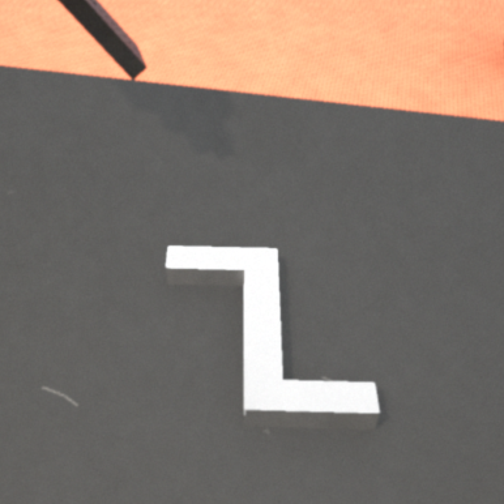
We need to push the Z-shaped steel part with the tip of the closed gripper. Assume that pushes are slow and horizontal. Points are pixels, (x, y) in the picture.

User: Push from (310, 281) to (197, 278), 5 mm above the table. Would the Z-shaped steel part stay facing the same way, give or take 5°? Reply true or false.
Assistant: false
